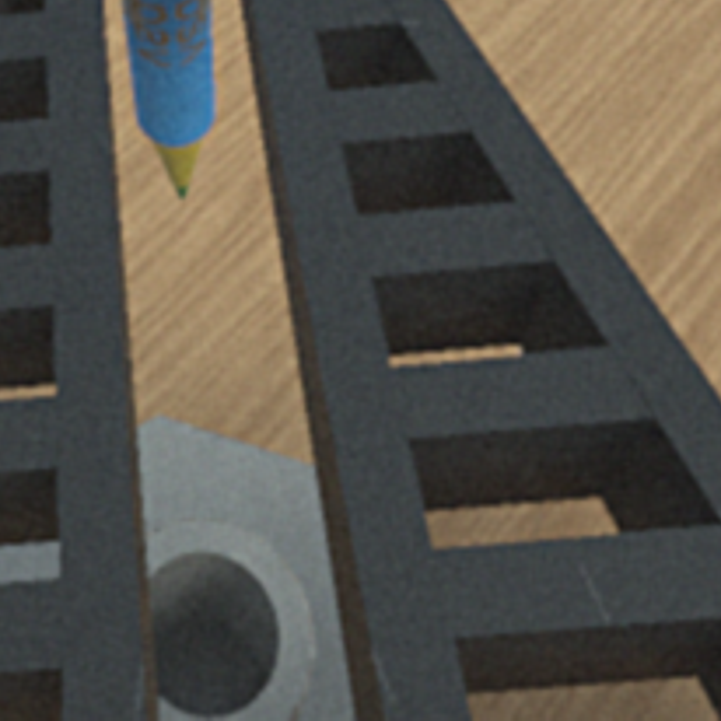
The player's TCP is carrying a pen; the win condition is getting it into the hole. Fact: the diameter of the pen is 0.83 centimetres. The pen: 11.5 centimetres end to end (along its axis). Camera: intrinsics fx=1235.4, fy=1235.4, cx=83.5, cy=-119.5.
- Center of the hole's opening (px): (205,631)
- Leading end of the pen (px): (182,196)
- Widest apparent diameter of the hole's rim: 168 px
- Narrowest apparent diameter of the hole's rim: 146 px
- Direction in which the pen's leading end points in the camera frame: [0.10, 0.68, 0.73]
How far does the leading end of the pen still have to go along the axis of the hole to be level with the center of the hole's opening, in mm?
Unclear from nearly end-on: roughly 22 to 39 mm. A side view would settle it.
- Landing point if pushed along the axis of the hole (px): (180,321)
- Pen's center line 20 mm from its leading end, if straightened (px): (184,91)
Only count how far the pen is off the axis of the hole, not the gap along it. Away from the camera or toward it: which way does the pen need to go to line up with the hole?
toward
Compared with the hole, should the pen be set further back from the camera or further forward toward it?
Further forward
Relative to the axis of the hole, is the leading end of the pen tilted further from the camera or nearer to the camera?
Further
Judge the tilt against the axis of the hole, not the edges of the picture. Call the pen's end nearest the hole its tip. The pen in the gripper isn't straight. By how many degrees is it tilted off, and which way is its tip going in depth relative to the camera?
3°, tip away from the camera
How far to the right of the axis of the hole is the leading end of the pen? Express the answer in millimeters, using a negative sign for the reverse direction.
-4
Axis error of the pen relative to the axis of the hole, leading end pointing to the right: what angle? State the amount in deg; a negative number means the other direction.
3
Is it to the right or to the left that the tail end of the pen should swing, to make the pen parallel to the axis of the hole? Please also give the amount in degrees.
3 deg right
